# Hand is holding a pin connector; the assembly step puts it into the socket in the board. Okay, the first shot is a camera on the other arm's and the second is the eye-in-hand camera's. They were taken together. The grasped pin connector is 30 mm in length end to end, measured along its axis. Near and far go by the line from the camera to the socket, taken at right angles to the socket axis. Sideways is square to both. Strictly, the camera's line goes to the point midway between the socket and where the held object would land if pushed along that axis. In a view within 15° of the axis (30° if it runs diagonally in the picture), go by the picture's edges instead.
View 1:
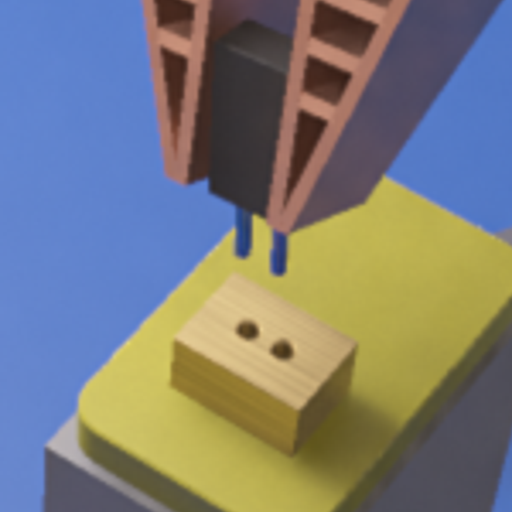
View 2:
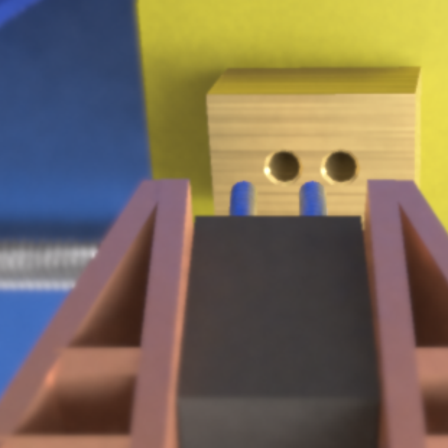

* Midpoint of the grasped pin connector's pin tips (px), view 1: x=260, y=262
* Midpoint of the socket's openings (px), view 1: x=266, y=339
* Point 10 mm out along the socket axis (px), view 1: x=273, y=286
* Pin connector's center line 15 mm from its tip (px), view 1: x=266, y=156
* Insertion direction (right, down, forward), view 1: [-0.06, 0.61, 0.79]
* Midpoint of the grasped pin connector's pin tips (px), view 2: x=278, y=193
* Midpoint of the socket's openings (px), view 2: x=311, y=167
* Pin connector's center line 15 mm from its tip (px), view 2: x=278, y=301
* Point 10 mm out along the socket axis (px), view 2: x=296, y=205
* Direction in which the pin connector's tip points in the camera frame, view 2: [0.00, -0.59, 0.81]
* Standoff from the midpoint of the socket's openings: 18.3 mm
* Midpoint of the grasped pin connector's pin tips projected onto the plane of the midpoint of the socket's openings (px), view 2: x=310, y=124
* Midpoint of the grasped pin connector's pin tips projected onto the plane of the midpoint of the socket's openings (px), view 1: x=248, y=360
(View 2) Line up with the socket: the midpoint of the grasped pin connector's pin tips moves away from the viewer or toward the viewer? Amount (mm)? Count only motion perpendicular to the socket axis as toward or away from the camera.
Away, 3.6 mm
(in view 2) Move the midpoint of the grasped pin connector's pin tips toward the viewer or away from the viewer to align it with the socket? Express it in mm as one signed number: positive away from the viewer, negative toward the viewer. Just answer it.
+3.6
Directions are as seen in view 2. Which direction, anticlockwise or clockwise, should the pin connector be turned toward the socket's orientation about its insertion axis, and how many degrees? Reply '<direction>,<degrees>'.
anticlockwise,3
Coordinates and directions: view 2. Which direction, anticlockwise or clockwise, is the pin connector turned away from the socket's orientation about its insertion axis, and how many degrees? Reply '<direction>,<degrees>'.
clockwise,3
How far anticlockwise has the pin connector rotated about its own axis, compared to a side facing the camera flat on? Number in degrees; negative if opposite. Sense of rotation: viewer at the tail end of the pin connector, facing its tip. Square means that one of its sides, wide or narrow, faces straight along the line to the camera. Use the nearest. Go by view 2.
0
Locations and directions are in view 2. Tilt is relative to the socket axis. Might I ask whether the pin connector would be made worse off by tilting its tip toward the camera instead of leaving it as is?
Yes
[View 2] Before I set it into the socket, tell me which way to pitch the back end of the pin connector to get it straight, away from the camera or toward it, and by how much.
Toward the camera by 4°
